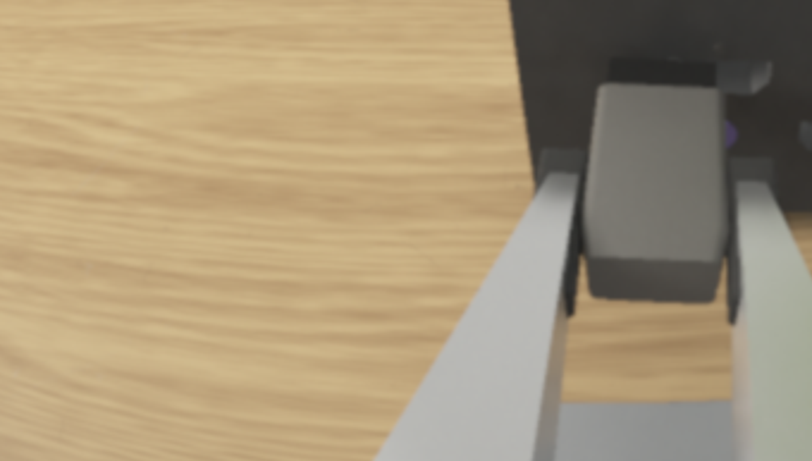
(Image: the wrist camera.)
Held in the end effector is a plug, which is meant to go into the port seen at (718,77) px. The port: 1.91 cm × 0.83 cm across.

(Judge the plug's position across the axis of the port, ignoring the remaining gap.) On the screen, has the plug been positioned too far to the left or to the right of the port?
It has been positioned too far to the left.
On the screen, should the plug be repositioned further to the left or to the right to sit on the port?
It should be repositioned further to the right.
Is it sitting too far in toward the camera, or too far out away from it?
Too far in toward the camera
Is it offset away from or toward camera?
Toward
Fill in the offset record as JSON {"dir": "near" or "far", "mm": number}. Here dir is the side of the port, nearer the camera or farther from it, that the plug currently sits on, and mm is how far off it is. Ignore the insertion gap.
{"dir": "near", "mm": 2.6}
